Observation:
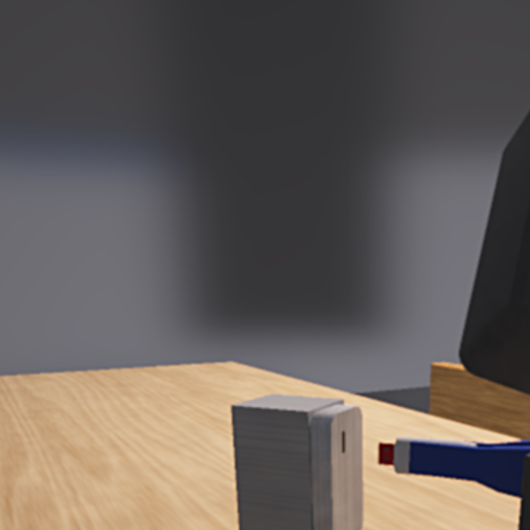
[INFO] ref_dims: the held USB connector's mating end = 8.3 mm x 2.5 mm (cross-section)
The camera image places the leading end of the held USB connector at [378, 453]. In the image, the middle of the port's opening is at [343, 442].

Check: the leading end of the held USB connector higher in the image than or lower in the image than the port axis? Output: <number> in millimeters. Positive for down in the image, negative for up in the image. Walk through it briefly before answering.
Tip at [378, 453], port at [343, 442]
Gap along the axis ≈ 14.3 mm
Pushed straight in, it lands at [343, 449]
Its miss has a component of 7.7 px down in the image
Scale that way ≈ 2.7 px/mm
Offset = 7.7 / 2.7 = 2.9 mm
Answer: +2.9

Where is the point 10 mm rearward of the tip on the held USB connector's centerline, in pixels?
[405, 455]

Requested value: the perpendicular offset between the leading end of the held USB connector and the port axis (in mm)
3.0 mm
